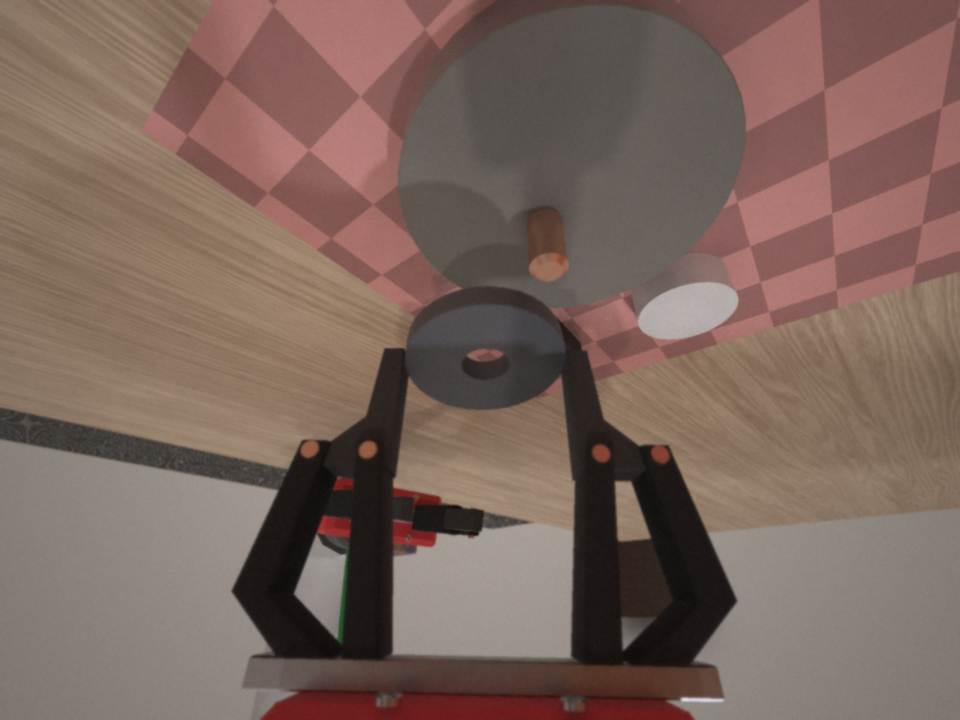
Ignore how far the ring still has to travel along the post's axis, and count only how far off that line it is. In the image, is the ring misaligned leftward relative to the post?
Yes

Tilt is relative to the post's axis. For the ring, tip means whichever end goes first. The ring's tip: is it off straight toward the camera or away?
Away, by 9°.

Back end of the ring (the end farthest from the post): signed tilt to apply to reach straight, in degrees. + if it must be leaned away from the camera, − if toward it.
9°

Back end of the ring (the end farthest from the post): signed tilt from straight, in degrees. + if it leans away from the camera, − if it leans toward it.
-9°

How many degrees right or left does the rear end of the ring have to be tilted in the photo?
4° left.

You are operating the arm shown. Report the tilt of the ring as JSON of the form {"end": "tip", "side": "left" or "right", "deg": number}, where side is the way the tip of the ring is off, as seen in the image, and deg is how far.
{"end": "tip", "side": "left", "deg": 4}

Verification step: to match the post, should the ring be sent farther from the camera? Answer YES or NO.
NO
